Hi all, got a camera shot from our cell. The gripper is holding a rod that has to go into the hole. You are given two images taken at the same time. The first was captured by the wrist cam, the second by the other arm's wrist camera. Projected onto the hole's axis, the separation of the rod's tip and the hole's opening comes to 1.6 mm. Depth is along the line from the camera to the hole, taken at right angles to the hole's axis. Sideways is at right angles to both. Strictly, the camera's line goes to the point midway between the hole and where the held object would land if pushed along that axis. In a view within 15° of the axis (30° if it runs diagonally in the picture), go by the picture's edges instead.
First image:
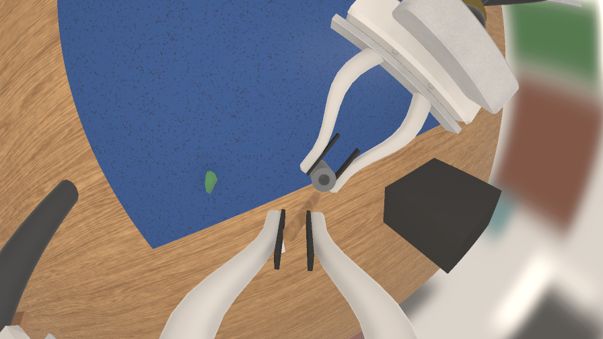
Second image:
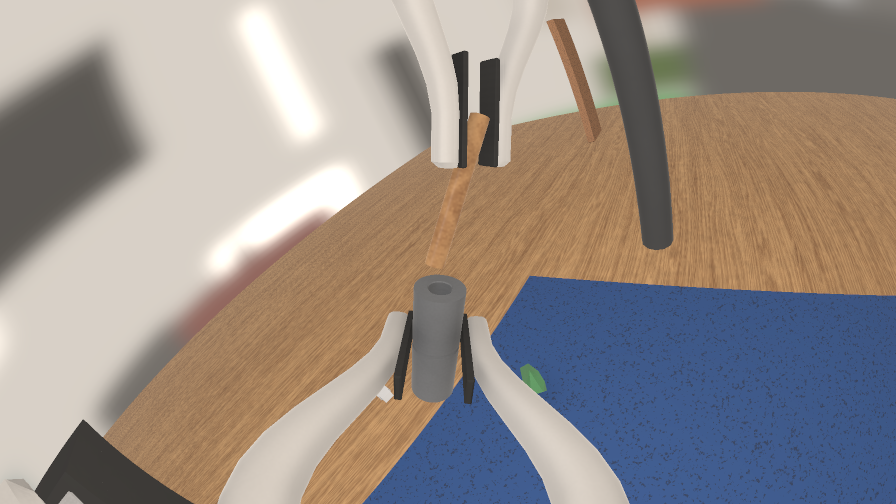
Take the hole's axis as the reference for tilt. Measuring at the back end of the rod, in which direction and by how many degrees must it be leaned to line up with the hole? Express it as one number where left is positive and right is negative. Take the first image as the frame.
-18°
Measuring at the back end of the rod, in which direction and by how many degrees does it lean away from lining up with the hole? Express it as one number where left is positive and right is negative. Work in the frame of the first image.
+18°
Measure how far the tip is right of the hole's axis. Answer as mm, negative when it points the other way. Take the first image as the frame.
-9.0
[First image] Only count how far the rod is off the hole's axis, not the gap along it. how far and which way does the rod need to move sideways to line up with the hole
9.0 mm right
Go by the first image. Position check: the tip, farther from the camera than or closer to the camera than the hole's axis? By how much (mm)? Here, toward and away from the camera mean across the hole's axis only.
8.8 mm farther
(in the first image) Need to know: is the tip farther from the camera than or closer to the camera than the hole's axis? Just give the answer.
Farther
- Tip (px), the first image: (316, 196)
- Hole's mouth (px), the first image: (324, 180)
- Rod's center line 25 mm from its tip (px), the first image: (306, 210)
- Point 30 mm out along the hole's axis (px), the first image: (329, 191)
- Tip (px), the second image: (434, 265)
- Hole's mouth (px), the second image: (440, 287)
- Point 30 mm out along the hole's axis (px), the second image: (447, 198)
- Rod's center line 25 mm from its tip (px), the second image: (455, 197)
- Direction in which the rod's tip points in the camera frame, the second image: [-0.29, 0.94, 0.19]
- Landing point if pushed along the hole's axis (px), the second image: (434, 269)
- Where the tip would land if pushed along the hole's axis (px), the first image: (316, 195)
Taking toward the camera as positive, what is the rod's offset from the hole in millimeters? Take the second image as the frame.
-12.3 mm
